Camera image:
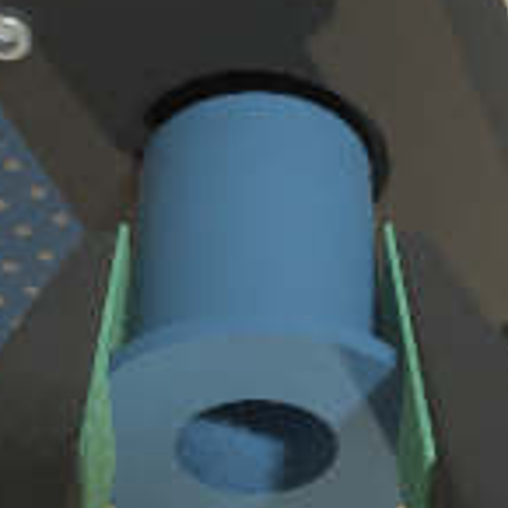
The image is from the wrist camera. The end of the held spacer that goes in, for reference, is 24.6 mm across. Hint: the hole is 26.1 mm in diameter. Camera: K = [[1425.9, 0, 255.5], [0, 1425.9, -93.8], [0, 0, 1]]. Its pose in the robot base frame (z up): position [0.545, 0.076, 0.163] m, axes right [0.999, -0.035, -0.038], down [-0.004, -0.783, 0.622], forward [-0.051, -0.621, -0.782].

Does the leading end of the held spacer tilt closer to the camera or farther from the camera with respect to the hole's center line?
farther
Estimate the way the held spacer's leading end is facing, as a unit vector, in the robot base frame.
[-0.04, -0.03, -1.00]
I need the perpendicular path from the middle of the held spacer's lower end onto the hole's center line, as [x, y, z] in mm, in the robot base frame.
[-0.3, 0.5, 0.0]
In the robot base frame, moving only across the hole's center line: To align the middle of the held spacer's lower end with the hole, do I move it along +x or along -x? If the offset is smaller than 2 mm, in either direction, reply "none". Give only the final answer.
none
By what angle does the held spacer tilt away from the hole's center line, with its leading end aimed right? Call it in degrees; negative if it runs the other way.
-2
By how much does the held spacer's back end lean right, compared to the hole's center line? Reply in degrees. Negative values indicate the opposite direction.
2
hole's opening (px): (252, 167)
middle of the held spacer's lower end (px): (255, 175)
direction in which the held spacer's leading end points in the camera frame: [0.00, -0.60, 0.80]
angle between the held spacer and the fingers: 21°
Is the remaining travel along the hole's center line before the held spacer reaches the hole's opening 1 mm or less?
yes
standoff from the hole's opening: 1 mm
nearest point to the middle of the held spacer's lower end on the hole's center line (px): (252, 172)
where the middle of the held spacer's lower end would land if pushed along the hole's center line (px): (255, 170)
